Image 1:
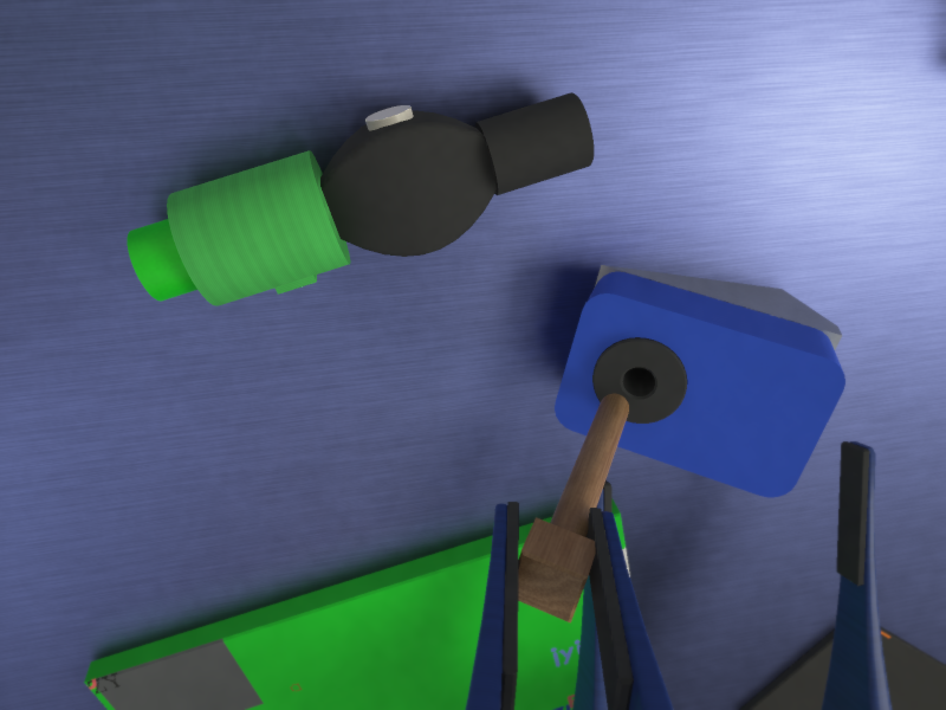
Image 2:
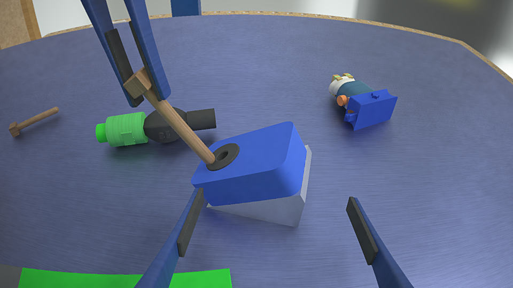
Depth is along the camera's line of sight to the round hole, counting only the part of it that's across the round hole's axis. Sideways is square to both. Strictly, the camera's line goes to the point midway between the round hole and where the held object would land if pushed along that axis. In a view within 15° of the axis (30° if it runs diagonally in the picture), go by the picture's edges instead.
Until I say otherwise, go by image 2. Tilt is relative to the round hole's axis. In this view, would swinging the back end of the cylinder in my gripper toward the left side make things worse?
Yes

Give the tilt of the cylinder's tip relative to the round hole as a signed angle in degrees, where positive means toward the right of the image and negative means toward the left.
+5°

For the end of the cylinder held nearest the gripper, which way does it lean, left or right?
left

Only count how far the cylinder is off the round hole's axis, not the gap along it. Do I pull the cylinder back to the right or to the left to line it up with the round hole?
right

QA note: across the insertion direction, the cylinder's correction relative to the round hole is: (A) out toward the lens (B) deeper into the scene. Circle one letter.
B

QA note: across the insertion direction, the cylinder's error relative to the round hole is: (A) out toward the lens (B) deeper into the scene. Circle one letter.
A

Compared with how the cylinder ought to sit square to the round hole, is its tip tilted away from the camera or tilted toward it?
Away from the camera

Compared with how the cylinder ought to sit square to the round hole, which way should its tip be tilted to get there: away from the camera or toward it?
Toward it

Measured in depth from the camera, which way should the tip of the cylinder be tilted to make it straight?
Toward the camera
